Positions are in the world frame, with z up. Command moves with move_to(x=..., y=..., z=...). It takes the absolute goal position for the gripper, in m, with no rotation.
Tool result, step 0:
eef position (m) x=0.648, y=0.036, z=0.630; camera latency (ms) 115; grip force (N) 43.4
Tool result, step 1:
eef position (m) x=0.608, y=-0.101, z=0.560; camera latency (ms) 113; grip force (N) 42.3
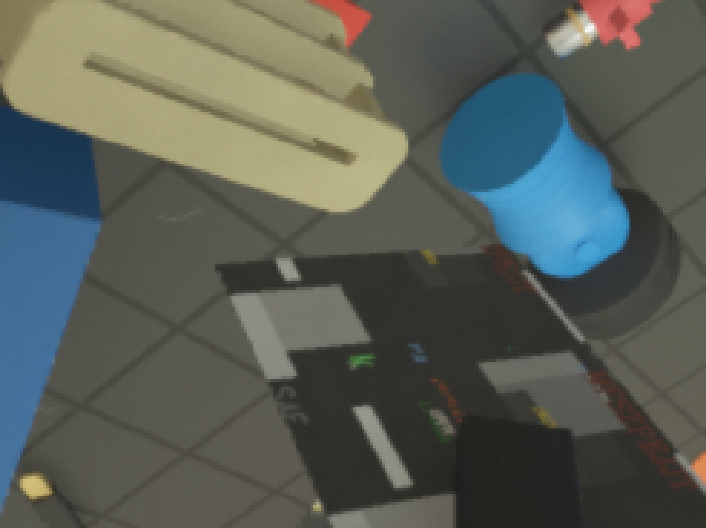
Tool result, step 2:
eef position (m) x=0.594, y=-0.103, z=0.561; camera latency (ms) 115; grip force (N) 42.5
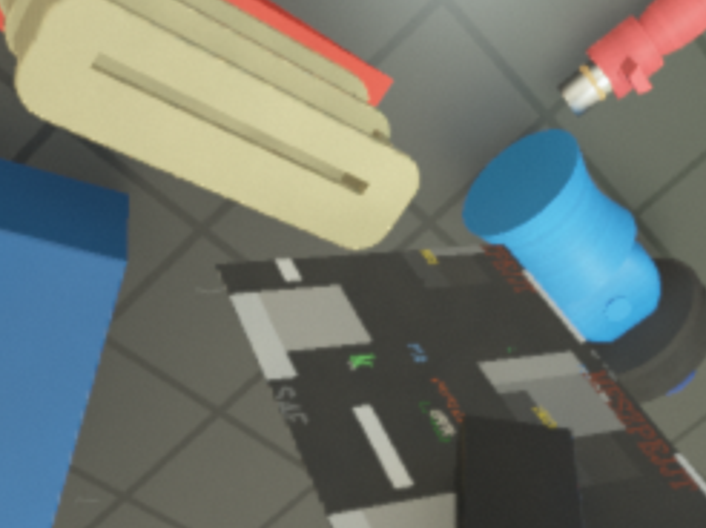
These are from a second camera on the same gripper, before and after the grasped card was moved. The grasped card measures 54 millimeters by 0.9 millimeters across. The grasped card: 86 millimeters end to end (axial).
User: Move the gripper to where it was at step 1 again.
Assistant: move_to(x=0.608, y=-0.101, z=0.560)
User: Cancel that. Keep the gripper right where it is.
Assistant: move_to(x=0.594, y=-0.103, z=0.561)
